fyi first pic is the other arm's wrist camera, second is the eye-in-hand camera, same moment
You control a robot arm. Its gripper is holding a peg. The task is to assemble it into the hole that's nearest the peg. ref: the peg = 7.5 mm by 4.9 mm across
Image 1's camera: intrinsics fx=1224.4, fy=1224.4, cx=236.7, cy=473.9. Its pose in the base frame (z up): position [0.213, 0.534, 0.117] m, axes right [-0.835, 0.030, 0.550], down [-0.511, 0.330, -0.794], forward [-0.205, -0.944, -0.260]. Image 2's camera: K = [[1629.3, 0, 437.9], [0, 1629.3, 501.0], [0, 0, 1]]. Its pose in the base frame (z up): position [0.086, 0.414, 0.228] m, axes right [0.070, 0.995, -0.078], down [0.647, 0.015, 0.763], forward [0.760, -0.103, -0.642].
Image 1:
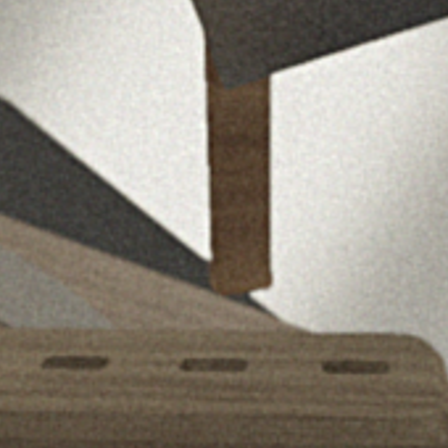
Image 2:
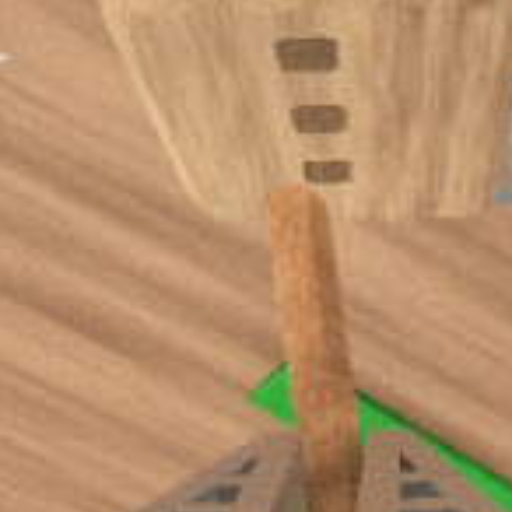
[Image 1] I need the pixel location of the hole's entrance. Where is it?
(214, 364)

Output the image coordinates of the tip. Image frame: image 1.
(241, 287)

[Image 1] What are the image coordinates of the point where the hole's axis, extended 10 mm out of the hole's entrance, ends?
(212, 287)

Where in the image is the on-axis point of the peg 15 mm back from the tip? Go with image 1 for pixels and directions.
(239, 168)

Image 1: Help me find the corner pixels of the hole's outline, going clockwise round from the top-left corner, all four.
(183, 357), (249, 358), (245, 372), (177, 371)

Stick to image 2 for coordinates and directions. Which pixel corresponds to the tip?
(295, 196)

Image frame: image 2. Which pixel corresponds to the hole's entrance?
(319, 119)

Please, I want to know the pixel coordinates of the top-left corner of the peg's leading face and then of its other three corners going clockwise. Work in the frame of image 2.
(267, 192), (302, 184), (322, 200), (289, 207)

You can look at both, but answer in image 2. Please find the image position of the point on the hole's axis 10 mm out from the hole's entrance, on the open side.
(321, 211)

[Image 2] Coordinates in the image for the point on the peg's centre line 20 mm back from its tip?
(322, 384)

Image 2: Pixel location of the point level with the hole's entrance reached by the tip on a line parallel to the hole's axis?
(294, 109)

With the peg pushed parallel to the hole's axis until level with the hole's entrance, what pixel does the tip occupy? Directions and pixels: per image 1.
(242, 359)

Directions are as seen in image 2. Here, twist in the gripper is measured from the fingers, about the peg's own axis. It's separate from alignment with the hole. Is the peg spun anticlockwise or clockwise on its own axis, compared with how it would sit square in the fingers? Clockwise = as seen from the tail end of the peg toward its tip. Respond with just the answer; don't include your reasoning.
Anticlockwise

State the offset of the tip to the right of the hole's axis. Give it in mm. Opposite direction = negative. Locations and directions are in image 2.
-2.6

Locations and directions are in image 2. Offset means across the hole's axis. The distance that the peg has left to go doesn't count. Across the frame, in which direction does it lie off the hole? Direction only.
left

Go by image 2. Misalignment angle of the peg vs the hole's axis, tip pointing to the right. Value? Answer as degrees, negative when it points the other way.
-7

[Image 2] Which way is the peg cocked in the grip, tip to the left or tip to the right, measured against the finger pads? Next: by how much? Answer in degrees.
Left, 7°

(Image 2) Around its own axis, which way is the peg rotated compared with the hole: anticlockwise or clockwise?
Anticlockwise

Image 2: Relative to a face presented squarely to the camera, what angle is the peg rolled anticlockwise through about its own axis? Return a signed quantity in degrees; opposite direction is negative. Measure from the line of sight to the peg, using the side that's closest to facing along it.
18

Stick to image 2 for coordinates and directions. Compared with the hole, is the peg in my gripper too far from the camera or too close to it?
It's too close to the camera.

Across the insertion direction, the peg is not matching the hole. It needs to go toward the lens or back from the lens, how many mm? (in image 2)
Back from the lens, 3.2 mm.

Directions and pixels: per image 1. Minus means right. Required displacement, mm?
3.6 mm
